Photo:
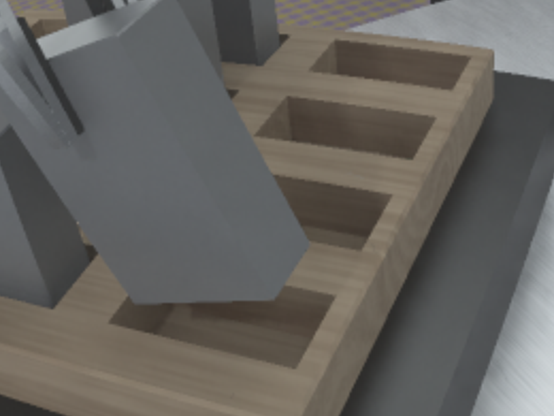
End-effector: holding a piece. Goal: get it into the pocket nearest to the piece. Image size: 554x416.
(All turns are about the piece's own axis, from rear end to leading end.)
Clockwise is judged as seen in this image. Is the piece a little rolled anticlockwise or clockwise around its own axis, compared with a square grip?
anticlockwise
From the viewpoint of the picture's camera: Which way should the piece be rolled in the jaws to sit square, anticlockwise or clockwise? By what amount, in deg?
4 deg clockwise
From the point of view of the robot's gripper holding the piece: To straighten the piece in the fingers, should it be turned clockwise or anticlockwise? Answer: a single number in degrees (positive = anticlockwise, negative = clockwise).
-4
